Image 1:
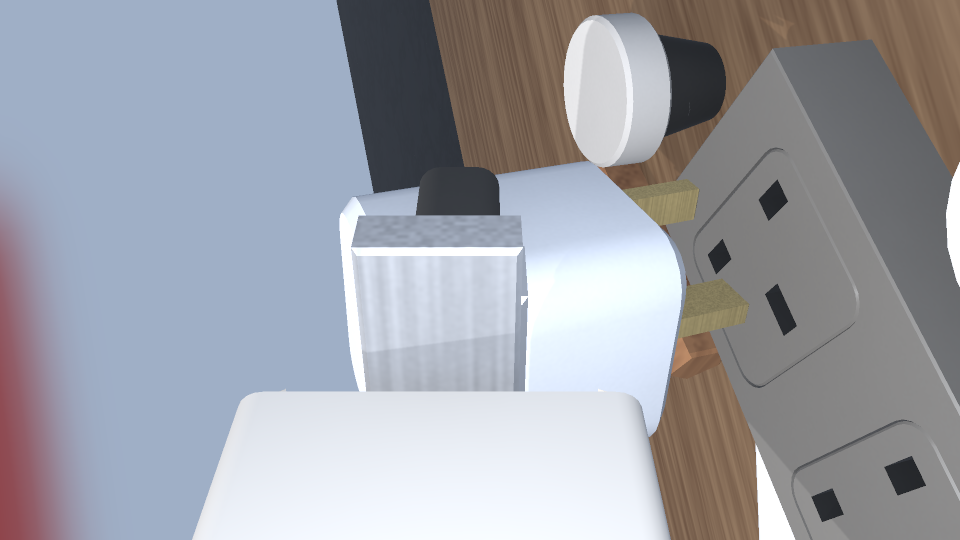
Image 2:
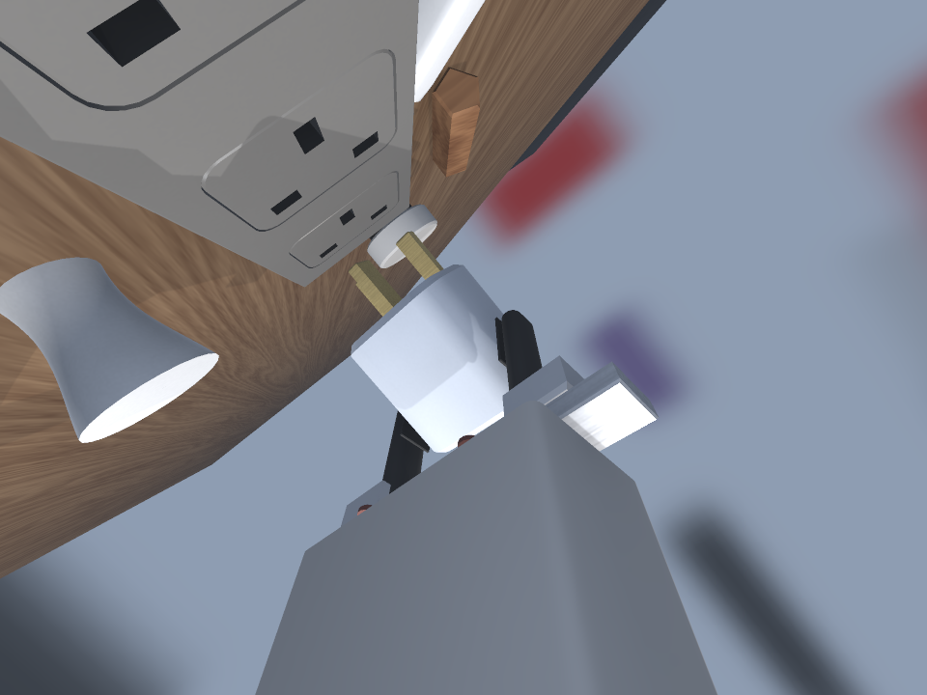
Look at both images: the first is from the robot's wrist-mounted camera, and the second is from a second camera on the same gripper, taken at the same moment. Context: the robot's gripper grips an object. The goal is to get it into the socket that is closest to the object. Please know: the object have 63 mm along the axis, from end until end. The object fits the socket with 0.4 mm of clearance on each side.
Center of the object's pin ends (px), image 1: [711, 276]
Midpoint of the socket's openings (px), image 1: [764, 273]
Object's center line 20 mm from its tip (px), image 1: [612, 297]
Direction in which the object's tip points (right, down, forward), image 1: [0.94, -0.18, 0.30]
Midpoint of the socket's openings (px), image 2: [350, 224]
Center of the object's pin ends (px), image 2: [369, 261]
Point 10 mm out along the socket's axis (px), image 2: [370, 248]
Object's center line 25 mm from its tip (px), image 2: [419, 320]
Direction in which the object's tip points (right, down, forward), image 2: [-0.64, -0.77, -0.10]
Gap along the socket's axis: 12.9 mm
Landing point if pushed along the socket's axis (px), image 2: [343, 229]
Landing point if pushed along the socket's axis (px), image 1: [771, 265]
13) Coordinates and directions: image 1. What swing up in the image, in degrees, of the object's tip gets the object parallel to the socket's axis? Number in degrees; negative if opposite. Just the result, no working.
-1.4
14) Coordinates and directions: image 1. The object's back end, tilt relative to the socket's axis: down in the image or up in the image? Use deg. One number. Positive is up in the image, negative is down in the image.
-1.4
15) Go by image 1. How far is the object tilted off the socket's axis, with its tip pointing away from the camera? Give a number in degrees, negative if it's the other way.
0.2
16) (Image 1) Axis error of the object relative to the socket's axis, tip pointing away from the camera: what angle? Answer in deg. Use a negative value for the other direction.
0.2
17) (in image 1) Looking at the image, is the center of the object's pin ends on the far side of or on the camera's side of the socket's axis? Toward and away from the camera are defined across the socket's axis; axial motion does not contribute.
Camera's side
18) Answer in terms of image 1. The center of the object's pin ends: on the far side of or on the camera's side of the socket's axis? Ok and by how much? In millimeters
2.8 mm to the camera's side
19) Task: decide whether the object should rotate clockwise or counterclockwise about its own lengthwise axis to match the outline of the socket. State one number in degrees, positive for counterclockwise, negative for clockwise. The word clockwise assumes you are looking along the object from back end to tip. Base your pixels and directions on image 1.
-30.2
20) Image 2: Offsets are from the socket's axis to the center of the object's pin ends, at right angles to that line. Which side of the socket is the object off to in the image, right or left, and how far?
Left, 3.0 mm
